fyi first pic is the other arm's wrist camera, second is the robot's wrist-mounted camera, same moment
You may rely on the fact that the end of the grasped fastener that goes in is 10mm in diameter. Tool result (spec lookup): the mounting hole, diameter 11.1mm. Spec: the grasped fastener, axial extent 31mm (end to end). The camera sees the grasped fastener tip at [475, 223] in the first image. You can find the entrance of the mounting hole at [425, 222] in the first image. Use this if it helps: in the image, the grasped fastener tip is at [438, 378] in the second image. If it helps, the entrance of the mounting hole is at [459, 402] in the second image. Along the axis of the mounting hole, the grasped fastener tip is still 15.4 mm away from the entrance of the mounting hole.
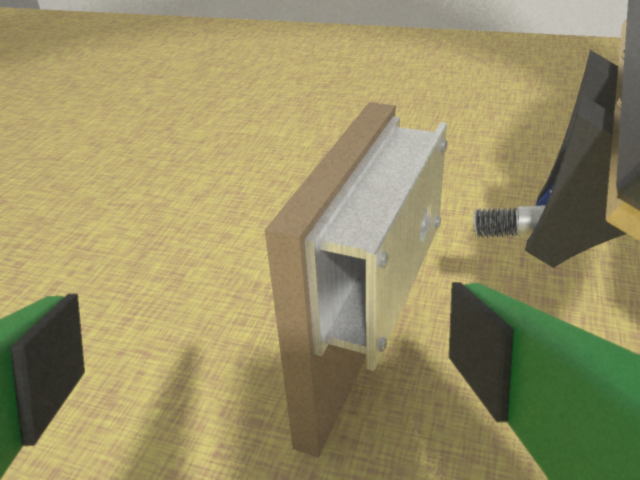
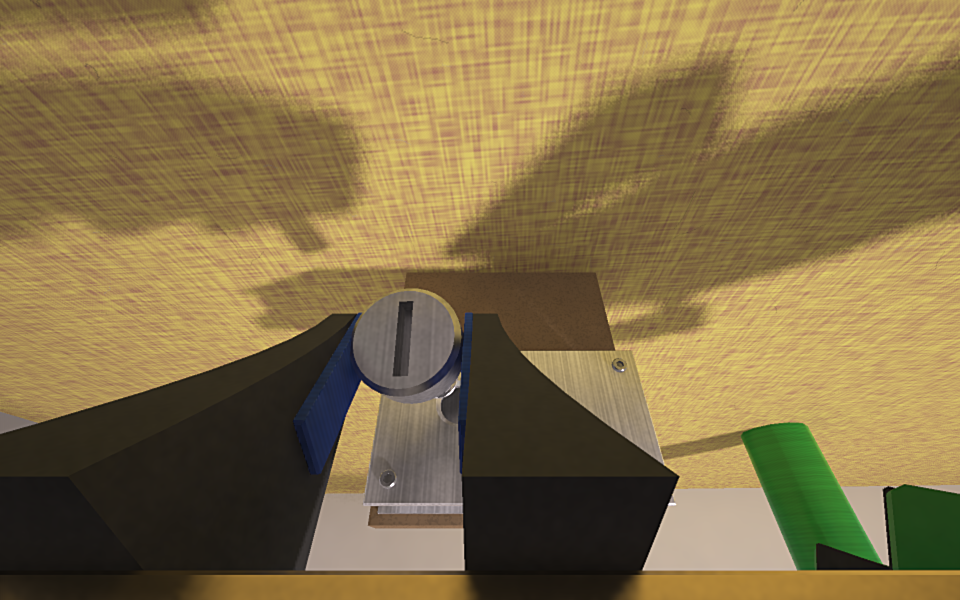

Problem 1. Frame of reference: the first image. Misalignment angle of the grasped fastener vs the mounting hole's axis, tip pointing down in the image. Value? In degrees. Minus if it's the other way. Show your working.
Tip at [475, 223]
10 mm back along its center line: [507, 222]
If it were straight, that would be at [507, 229]
The difference has a component of 6.8 px up in the image
At about 3.13 px/mm, that's 6.8 / 3.13 = 2.2 mm
Its back end leans asin(2.2 / 10) = 13° that way, so its tip points down in the image
Answer: 13
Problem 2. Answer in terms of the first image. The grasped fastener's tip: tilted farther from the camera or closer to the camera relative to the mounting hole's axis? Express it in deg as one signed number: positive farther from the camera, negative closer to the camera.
3
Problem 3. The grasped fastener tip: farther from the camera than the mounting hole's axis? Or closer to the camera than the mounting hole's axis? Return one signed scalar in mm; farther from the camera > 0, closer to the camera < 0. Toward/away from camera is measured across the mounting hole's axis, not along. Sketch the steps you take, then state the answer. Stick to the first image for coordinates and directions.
The first image: tip at [475, 223], mounting hole at [425, 222]
The second image: tip at [438, 378], mounting hole at [459, 402]
Let g be the gap along the axis, d the offset away from the first image's camera, and s the offset downward in the first image
s ≈ -2.5 mm
In the first image it looks 15.8 mm out along the axis: 0.98 g + 0.18 d = 15.8
In the second image it looks -4.6 mm across the axis (right is positive): -0.73 d + 0.68 s = -4.6
Solving: g = 15.4 mm, d = 4.0 mm
Answer: 4.0
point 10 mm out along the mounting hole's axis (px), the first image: [456, 227]
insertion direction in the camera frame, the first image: [-0.92, -0.19, 0.34]
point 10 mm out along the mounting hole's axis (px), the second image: [458, 388]
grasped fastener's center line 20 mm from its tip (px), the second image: [419, 356]
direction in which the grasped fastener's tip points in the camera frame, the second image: [0.09, 0.41, 0.91]
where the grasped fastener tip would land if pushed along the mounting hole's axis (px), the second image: [443, 401]
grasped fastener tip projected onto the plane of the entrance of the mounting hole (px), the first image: [429, 215]
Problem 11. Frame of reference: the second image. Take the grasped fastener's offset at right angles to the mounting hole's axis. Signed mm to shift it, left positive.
-4.5 mm
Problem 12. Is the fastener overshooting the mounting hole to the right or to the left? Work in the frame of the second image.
left
